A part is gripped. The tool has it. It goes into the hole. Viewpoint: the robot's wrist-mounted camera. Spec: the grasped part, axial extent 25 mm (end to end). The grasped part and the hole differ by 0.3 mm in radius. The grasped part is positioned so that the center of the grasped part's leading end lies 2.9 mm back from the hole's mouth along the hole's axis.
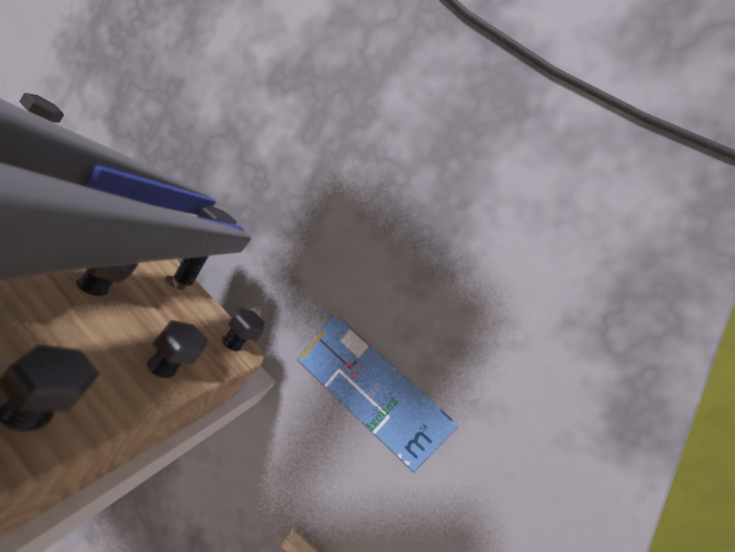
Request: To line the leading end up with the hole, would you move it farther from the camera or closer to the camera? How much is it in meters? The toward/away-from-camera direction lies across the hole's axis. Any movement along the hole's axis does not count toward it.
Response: farther, 0.0020 m
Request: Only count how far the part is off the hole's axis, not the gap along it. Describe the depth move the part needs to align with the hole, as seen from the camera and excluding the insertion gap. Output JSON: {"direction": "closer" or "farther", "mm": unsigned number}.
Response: {"direction": "farther", "mm": 2.0}
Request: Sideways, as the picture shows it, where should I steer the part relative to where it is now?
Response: Further left
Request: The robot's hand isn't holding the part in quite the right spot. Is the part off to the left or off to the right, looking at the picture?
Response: It's off to the right.
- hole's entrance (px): (175, 282)
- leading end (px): (182, 280)
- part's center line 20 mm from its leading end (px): (213, 227)
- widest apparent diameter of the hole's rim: 23 px
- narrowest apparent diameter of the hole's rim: 11 px
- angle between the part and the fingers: 87 degrees
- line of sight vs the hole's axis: 61 degrees
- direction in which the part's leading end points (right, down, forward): [-0.57, 0.79, 0.22]
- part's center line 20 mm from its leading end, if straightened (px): (220, 231)
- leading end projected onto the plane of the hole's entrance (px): (177, 287)
